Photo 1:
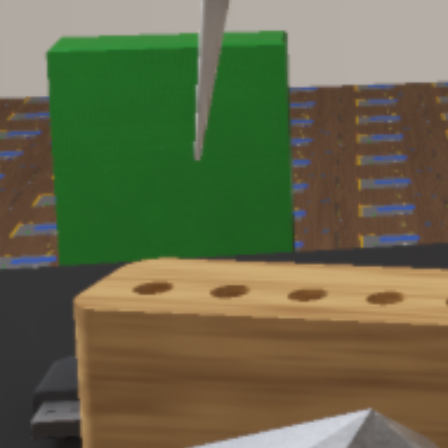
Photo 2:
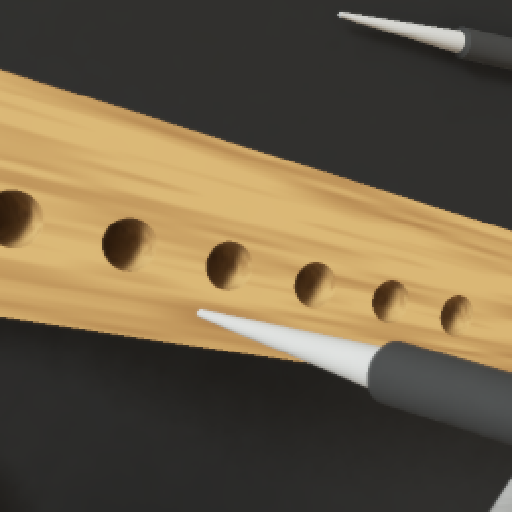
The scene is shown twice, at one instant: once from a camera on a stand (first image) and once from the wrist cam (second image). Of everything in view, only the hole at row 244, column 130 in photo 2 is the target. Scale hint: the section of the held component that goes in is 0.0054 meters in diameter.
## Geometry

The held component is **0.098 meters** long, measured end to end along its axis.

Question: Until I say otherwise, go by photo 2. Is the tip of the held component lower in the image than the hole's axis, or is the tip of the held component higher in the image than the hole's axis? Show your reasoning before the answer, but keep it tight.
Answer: Tip at (200, 313), hole at (130, 244)
Gap along the axis ≈ 28.7 mm
Pushed straight in, it lands at (103, 284)
Its miss has a component of 45.4 px down in the image
Scale that way ≈ 6.73 px/mm
Offset = 45.4 / 6.73 = 6.7 mm
So: lower
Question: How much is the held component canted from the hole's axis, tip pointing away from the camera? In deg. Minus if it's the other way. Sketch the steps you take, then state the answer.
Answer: If it were straight, the held component would be seen about 29° from end-on
It's seen about 39° from end-on
Its back end leans 39 - 29 = 10° away from the camera, so its tip points towards the camera
So: -10
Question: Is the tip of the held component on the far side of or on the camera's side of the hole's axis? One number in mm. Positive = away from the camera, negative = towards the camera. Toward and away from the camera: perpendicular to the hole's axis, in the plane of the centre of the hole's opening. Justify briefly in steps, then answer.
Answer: Photo 2: tip at (200, 313), hole at (130, 244)
Photo 1: tip at (197, 159), hole at (230, 291)
Let g be the gap along the axis, d the offset away from photo 2's camera, and s the offset downward in photo 2
s ≈ 6.7 mm
In photo 2 it looks 9.9 mm out along the axis: 0.42 g + 0.91 d - 0.04 s = 9.9
In photo 1 it looks 25.7 mm out along the axis: 0.95 g - 0.14 d - 0.27 s = 25.7
Solving: g = 28.7 mm, d = -2.1 mm
So: -2.1
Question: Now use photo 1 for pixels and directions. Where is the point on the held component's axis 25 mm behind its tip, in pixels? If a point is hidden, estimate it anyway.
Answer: (211, 35)
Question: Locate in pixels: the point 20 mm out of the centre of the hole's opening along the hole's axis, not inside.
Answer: (226, 194)
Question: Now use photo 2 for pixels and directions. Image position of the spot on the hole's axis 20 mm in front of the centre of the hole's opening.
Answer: (197, 260)
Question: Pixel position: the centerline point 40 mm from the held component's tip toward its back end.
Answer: (428, 383)
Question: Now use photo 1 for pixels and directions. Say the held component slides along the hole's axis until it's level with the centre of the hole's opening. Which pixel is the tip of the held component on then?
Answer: (203, 301)
